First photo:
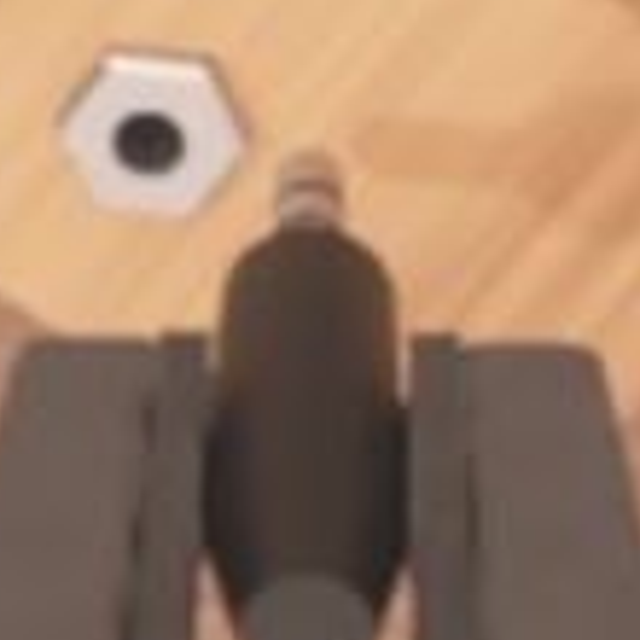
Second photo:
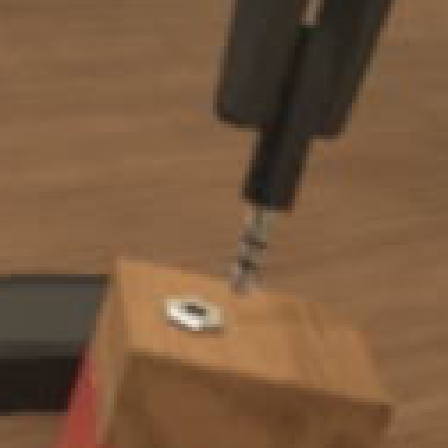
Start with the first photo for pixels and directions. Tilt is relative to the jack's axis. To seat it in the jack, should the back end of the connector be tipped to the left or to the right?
left

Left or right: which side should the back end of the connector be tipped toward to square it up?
Left

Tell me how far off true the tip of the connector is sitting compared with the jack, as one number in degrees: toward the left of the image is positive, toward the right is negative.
3.5°

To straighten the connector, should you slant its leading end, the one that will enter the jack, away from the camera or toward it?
toward

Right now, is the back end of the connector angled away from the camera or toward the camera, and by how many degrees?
Toward the camera, 7.0 degrees

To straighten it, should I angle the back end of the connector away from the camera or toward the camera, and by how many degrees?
Away from the camera, 7.0 degrees

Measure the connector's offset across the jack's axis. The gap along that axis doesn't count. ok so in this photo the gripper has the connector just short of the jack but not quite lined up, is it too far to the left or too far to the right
too far to the right
